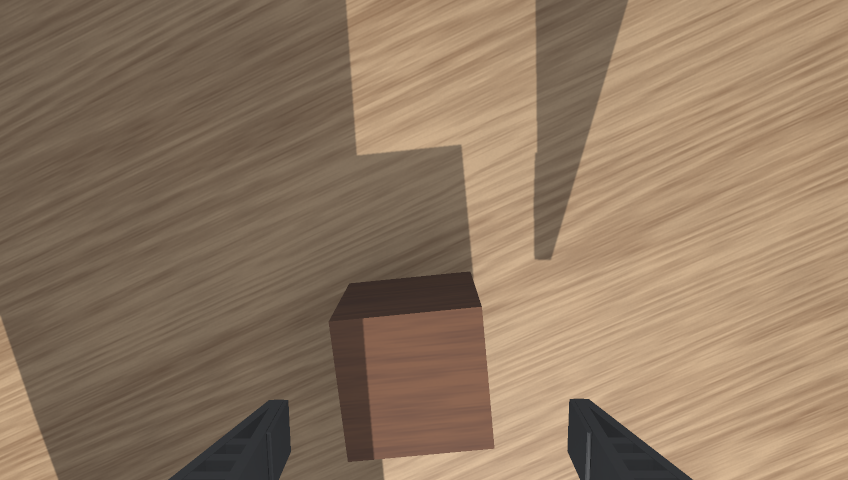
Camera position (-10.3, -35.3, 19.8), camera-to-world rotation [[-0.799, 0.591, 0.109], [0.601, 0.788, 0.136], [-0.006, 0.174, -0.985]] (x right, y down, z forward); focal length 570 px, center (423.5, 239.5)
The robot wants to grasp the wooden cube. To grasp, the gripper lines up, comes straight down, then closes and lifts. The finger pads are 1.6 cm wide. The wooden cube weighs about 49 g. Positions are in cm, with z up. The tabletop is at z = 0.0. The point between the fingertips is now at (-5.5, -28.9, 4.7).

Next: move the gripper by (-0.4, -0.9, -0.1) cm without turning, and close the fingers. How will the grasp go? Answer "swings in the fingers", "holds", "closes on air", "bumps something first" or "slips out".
closes on air

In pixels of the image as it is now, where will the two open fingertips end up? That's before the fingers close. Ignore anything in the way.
(281, 391) and (560, 391)

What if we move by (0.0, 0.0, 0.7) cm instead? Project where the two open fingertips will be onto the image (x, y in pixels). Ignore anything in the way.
(284, 437) and (573, 436)

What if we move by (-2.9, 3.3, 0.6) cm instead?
(441, 467) and (728, 466)

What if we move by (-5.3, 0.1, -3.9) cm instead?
(438, 286) and (670, 285)

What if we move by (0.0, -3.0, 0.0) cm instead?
(221, 345) and (506, 344)

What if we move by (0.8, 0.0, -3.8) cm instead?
(298, 384) and (523, 383)

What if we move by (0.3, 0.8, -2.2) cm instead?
(313, 415) and (557, 414)
